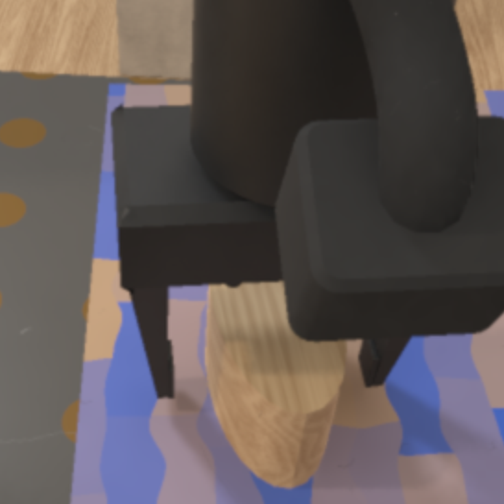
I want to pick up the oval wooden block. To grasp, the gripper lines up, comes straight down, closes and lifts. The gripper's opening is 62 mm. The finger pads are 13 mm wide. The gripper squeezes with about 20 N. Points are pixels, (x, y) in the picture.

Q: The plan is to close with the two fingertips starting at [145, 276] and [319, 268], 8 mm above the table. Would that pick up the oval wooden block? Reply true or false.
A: false
